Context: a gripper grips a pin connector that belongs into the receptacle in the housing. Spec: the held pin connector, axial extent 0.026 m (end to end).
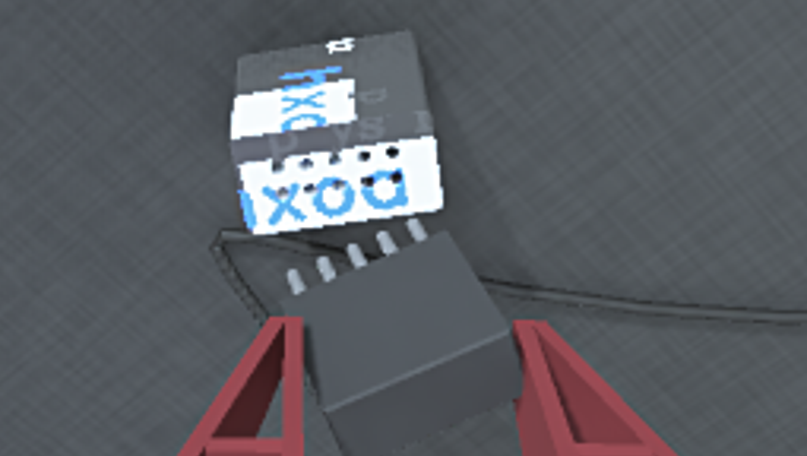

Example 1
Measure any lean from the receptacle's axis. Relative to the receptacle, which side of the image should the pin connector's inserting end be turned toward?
Right
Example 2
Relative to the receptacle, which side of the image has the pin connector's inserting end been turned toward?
Left
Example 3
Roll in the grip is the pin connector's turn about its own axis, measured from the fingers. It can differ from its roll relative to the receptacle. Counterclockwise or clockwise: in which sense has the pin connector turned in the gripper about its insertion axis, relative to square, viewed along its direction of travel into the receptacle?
Counterclockwise
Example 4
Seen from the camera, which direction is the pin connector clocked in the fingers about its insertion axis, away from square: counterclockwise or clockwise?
counterclockwise
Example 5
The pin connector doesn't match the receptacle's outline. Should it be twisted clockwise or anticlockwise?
clockwise
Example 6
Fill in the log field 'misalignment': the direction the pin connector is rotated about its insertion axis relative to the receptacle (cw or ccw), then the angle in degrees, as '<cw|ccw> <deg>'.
ccw 10
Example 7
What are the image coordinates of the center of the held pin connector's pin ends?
(357, 261)
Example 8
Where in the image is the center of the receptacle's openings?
(337, 174)
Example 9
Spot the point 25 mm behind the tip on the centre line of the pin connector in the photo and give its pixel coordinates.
(427, 399)
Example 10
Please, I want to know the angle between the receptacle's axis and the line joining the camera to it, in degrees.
29°
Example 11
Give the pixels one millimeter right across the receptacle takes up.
8.3
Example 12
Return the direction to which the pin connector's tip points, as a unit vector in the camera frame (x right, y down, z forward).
[-0.22, -0.45, 0.86]
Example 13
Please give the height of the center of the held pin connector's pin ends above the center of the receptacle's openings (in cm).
1.98 cm
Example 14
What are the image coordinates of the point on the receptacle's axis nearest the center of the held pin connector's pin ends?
(341, 262)
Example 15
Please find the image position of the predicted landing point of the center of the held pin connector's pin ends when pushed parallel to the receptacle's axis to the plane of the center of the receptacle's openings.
(351, 173)
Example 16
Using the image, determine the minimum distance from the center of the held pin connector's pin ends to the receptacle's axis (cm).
0.17 cm
